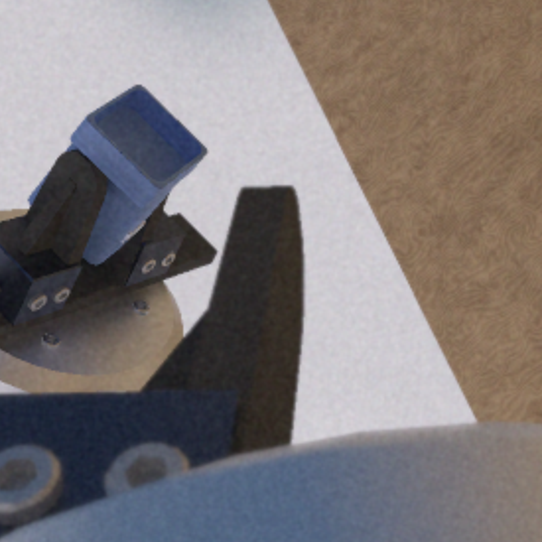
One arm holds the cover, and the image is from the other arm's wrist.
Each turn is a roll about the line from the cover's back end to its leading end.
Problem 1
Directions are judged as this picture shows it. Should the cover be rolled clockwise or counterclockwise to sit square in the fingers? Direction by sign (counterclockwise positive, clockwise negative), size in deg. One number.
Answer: -17

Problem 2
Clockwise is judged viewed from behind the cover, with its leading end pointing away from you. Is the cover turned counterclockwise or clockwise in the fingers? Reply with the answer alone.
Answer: clockwise

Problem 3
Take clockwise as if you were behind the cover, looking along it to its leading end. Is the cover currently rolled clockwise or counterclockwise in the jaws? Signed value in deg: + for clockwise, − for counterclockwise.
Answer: 17

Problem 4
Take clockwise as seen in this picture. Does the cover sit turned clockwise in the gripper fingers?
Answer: no
